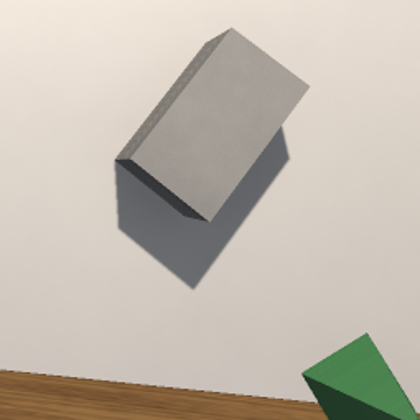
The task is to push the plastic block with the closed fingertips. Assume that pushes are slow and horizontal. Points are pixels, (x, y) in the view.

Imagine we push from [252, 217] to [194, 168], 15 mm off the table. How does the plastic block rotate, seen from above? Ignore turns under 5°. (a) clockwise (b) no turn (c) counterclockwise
a
